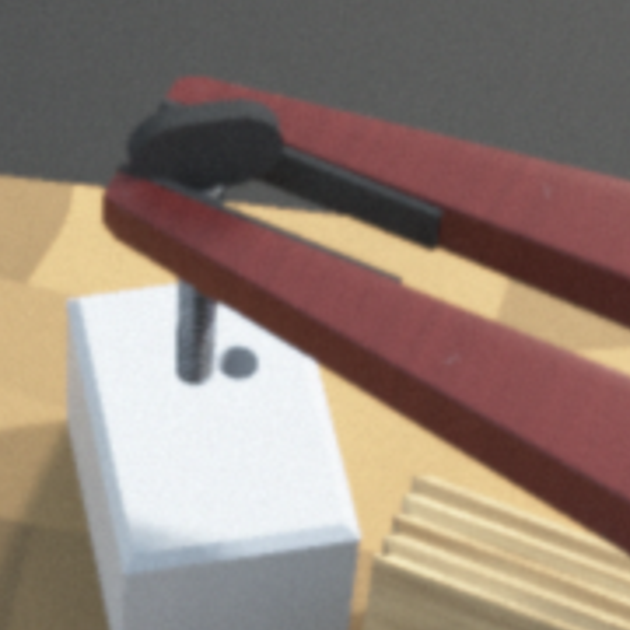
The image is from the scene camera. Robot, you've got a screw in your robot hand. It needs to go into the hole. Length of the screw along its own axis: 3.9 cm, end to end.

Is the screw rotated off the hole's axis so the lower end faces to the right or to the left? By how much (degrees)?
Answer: 0 degrees
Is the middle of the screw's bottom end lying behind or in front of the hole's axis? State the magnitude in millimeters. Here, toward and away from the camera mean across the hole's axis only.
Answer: 8.6 mm in front
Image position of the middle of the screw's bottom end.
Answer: (194, 371)
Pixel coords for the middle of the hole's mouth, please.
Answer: (238, 362)
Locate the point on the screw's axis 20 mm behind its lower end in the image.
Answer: (200, 244)
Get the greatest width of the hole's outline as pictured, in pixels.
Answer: 43
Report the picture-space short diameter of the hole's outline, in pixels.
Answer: 35
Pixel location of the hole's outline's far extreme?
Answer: (239, 345)
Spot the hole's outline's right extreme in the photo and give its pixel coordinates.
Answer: (259, 364)
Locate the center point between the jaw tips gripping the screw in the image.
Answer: (140, 150)
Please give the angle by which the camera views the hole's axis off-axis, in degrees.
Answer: 35
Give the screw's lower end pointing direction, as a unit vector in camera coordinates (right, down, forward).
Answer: [-0.02, 0.53, 0.85]
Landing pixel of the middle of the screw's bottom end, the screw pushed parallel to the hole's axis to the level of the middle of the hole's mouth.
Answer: (191, 432)
